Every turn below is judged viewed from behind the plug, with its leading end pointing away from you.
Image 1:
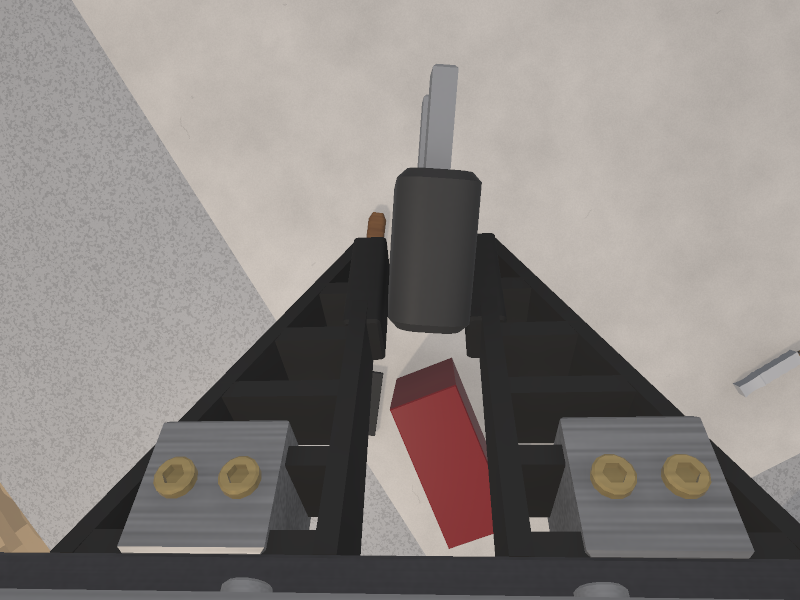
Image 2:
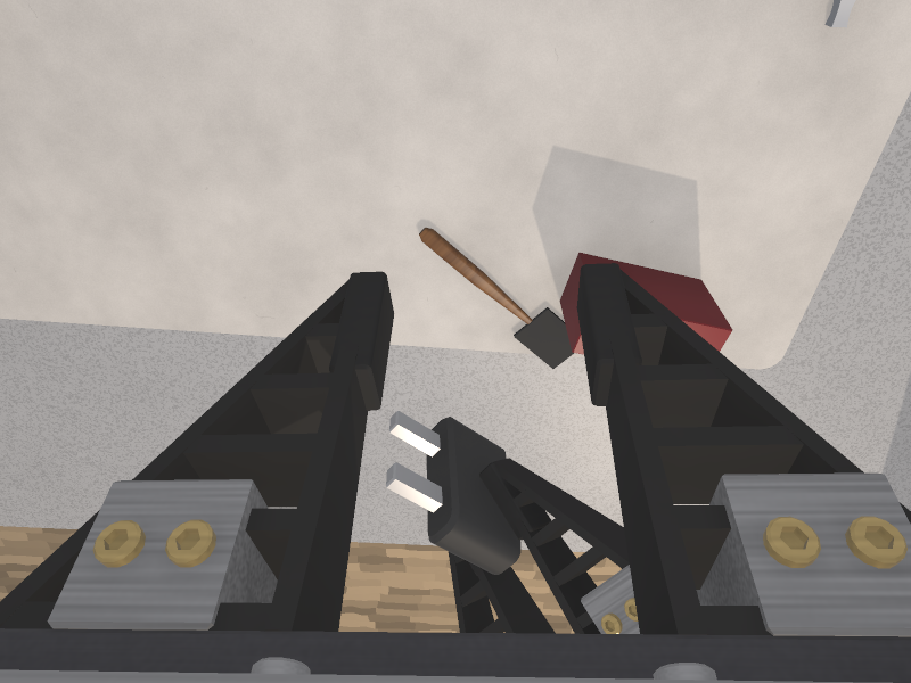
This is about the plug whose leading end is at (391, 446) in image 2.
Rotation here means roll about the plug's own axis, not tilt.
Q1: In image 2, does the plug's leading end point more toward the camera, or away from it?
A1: toward
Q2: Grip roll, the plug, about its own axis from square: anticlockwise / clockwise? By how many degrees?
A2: 5° clockwise
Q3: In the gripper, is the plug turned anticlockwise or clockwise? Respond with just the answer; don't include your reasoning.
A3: clockwise
